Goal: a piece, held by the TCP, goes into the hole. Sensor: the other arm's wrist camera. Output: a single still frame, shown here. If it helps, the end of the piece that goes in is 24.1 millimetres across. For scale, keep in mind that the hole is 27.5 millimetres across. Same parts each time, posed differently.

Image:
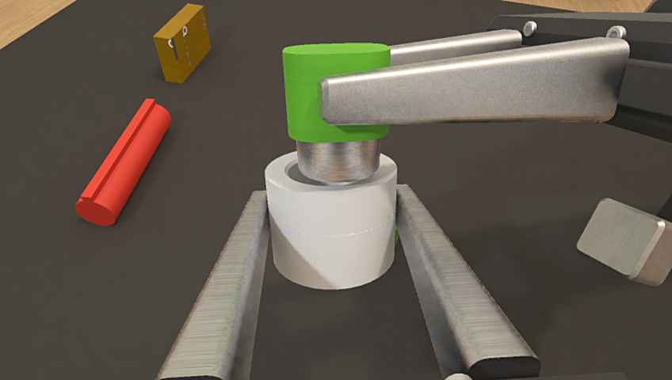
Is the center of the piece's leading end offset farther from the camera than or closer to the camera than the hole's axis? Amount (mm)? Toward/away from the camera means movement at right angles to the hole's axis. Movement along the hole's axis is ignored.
closer, 8.3 mm
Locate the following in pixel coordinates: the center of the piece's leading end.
(339, 167)
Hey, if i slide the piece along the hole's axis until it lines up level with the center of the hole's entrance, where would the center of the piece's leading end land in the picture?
(339, 177)
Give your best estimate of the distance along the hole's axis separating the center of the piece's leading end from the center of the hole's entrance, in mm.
3.2 mm

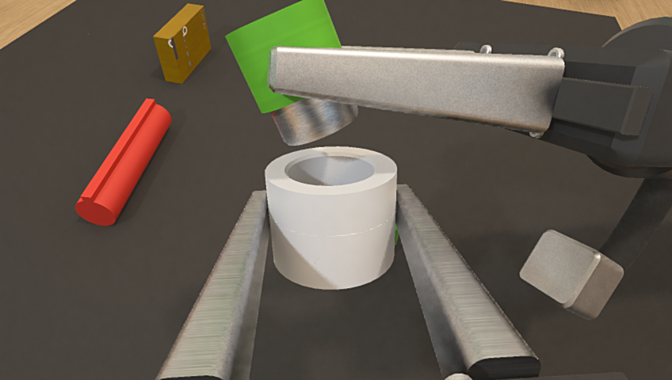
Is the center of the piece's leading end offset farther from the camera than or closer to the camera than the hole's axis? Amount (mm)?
closer, 2.0 mm
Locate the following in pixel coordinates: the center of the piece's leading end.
(322, 128)
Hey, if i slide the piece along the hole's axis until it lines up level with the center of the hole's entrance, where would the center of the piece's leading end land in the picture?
(323, 169)
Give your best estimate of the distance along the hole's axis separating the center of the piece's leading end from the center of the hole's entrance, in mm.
13.4 mm

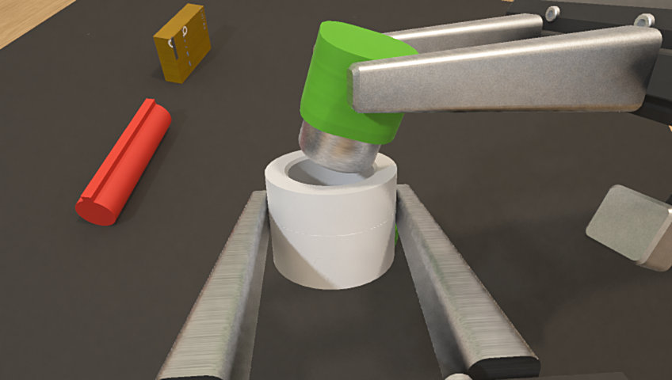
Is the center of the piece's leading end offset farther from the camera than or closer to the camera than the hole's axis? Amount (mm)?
closer, 2.8 mm
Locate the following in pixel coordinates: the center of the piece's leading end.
(336, 150)
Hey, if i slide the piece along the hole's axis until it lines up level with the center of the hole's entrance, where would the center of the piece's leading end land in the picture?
(336, 170)
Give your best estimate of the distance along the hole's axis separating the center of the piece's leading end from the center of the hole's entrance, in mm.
6.4 mm

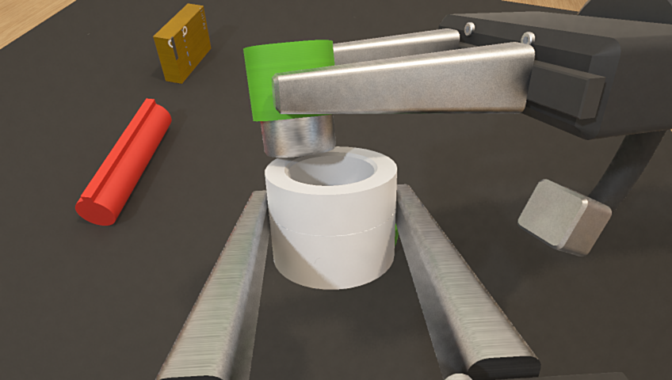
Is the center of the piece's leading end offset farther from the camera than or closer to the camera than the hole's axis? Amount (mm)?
farther, 10.9 mm
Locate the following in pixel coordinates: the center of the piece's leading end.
(300, 150)
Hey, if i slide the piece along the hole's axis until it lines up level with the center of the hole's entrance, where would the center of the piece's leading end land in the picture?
(301, 157)
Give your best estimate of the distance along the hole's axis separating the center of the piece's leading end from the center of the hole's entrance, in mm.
2.2 mm

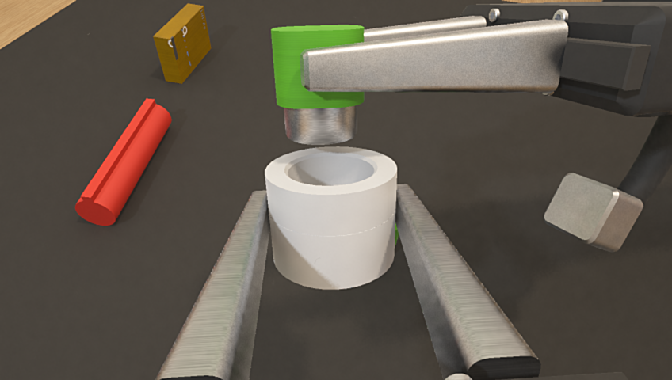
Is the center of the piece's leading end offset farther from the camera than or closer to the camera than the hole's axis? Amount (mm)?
farther, 12.8 mm
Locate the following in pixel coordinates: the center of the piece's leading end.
(321, 134)
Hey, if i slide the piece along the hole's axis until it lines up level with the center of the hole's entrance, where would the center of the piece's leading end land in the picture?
(322, 154)
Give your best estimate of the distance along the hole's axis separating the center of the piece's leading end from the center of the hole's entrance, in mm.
7.1 mm

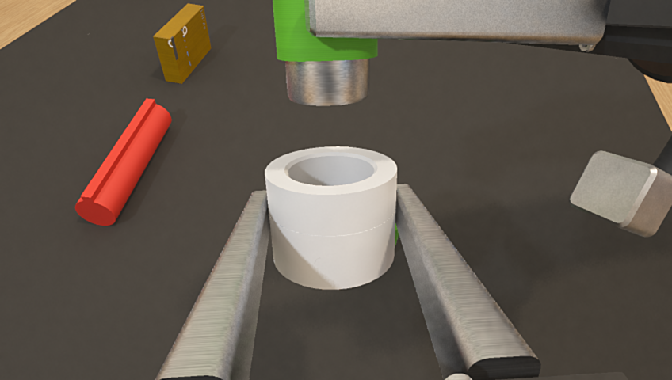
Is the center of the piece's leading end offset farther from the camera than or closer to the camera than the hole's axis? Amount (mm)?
0.0 mm
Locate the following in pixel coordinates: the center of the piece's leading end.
(328, 96)
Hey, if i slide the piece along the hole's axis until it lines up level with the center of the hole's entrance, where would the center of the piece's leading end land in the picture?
(331, 167)
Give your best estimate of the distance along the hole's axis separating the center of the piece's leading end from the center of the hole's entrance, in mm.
22.3 mm

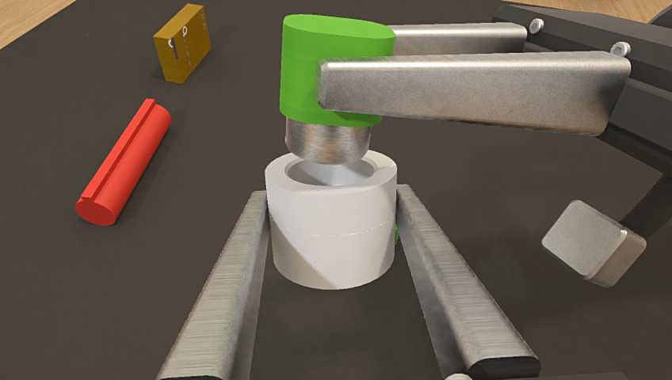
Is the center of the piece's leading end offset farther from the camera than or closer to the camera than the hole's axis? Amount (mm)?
closer, 7.6 mm
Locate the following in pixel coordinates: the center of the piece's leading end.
(326, 146)
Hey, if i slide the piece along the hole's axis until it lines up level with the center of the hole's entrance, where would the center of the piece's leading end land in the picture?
(327, 176)
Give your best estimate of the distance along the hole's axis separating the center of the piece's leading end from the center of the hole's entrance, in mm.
9.4 mm
